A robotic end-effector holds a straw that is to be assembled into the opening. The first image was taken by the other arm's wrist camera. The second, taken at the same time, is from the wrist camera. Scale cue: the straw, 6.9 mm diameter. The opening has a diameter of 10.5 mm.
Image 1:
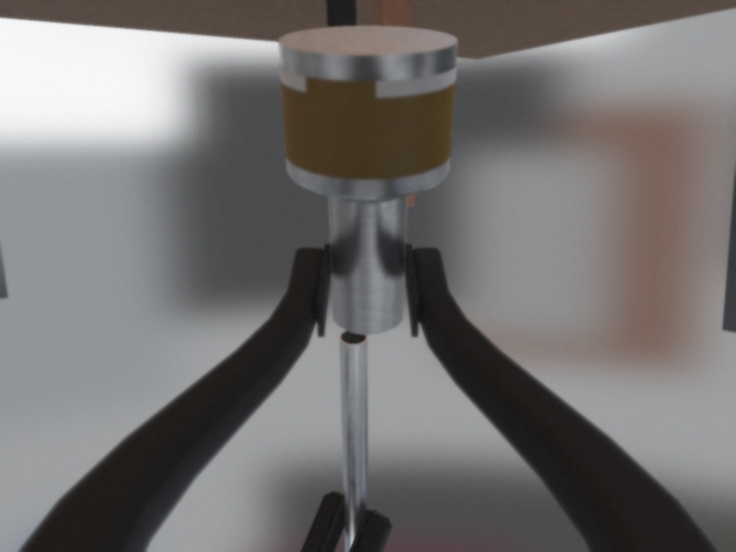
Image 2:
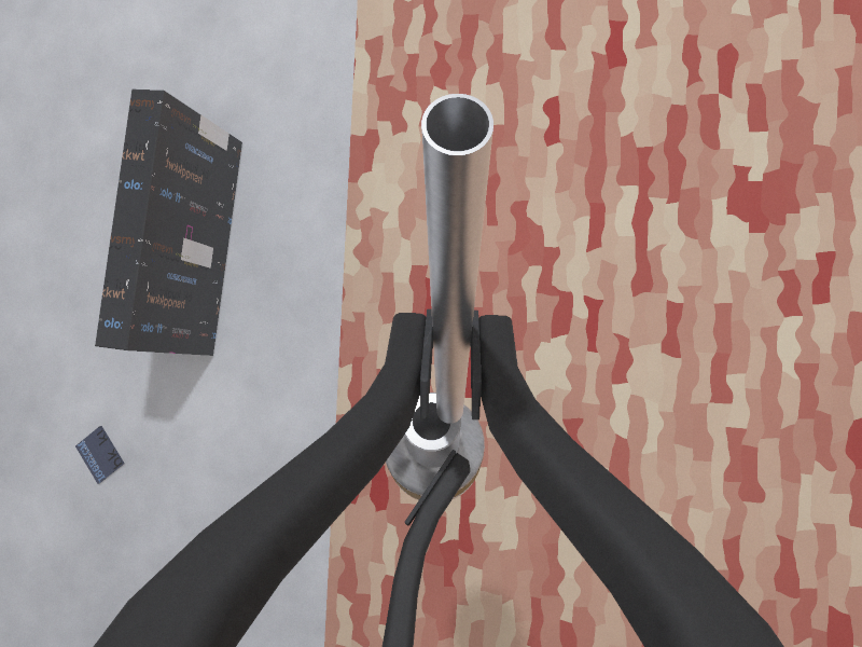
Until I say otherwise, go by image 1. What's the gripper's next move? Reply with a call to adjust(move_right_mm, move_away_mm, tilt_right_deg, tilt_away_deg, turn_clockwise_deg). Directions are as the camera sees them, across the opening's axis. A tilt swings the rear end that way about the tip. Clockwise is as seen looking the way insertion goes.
adjust(3.4, -3.8, 0, 0, 0)
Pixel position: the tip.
[353, 336]
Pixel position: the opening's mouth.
[368, 315]
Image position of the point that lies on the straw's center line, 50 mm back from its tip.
[355, 483]
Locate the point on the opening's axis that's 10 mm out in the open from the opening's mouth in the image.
[368, 350]
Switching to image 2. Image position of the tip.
[450, 410]
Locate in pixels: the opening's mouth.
[431, 421]
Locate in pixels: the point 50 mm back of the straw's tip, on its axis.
[451, 355]
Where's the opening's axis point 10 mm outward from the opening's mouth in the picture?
[430, 413]
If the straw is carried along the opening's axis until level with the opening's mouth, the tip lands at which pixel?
[449, 417]
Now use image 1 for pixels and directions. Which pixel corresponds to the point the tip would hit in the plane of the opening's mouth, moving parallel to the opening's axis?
[353, 306]
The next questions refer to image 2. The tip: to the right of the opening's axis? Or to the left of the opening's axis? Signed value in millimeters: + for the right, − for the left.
5.0
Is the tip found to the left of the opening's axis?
No
